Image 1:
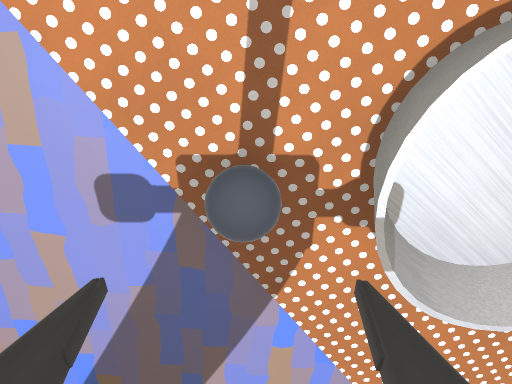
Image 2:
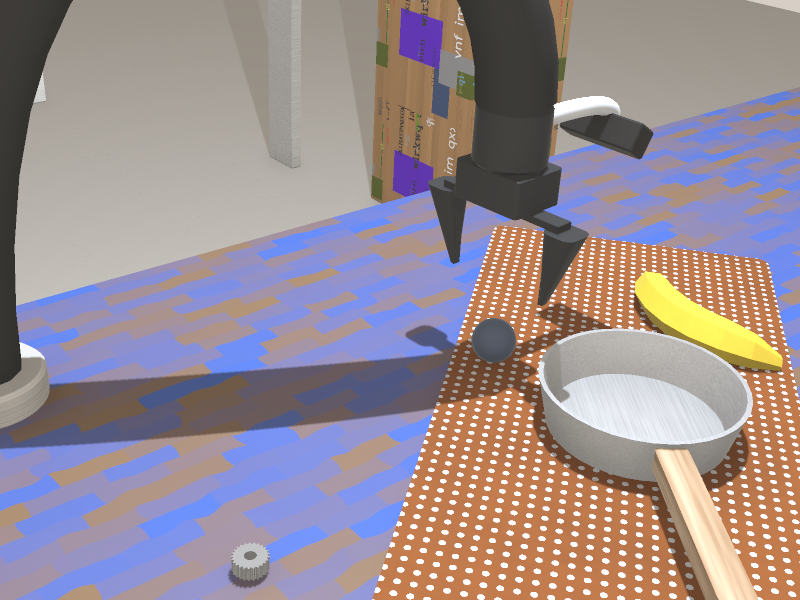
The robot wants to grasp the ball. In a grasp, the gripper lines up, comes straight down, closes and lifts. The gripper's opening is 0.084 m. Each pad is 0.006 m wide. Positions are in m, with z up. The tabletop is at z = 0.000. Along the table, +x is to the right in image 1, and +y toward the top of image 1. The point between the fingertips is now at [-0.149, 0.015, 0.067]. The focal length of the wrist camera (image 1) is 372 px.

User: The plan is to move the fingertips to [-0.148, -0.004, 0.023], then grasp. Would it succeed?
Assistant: No.

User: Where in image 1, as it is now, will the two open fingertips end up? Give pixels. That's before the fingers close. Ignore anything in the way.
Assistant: [150, 244] and [331, 245]

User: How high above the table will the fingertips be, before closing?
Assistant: 0.023 m
